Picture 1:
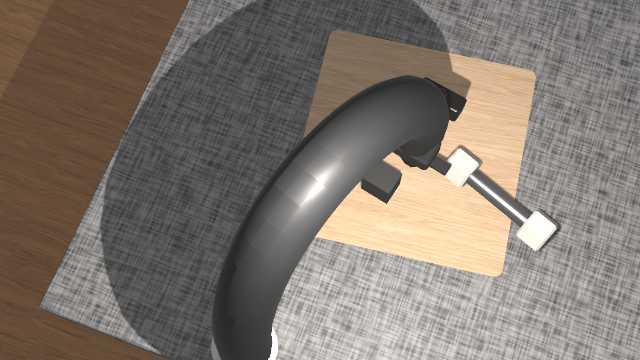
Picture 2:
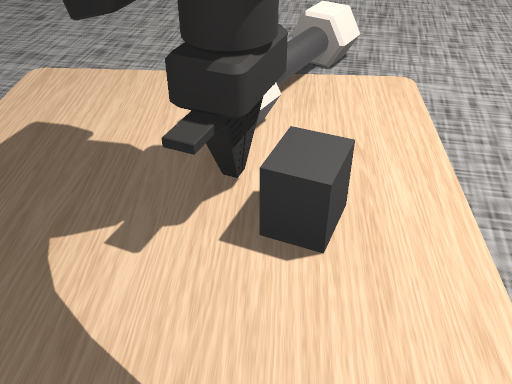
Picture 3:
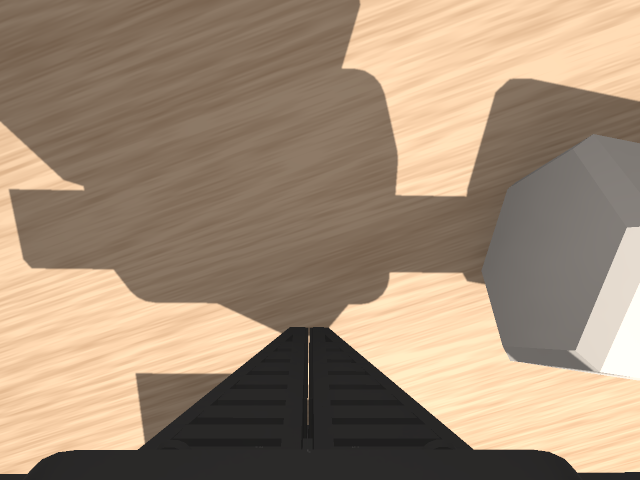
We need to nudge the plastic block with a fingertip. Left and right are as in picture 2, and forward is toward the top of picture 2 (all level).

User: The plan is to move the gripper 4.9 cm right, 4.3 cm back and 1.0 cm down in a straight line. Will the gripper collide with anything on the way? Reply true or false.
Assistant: true
